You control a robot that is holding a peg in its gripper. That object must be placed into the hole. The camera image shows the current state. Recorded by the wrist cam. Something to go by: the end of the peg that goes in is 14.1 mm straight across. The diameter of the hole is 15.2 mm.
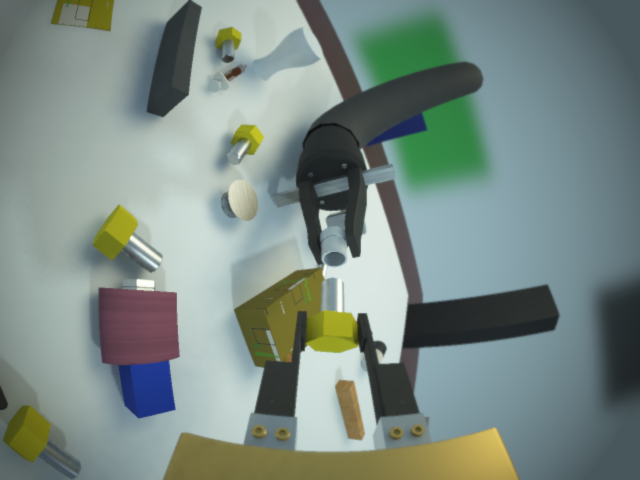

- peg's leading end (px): [332, 282]
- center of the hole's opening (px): [334, 259]
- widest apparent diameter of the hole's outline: 21 px
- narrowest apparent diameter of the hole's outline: 14 px
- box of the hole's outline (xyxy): [323, 251, 345, 266]
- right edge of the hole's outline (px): [345, 258]
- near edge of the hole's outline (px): [334, 251]
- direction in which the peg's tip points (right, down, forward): [0.05, -0.74, 0.67]
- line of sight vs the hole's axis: 48°
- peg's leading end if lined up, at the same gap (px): [335, 289]
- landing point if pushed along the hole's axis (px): [332, 252]
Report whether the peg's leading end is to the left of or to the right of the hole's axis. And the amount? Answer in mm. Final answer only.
left, 1.6 mm
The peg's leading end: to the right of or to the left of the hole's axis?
left
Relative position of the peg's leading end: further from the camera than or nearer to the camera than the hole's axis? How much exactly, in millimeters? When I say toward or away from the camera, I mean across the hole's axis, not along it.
nearer, 6.9 mm
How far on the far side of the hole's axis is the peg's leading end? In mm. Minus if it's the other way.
-6.9
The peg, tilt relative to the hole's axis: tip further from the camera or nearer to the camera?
nearer
